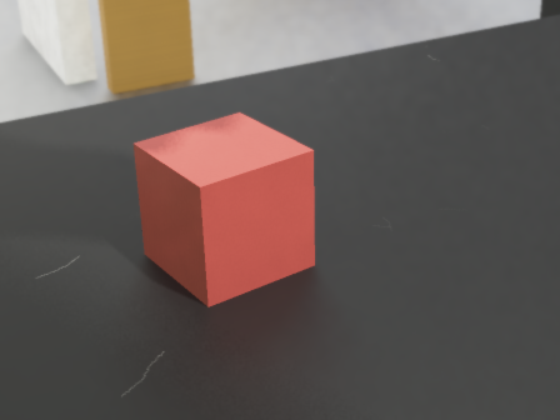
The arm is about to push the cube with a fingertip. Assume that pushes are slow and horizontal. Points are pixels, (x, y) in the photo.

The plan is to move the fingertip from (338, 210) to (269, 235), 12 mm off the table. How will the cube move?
It slides, and turns clockwise by about 30° (seen from above).
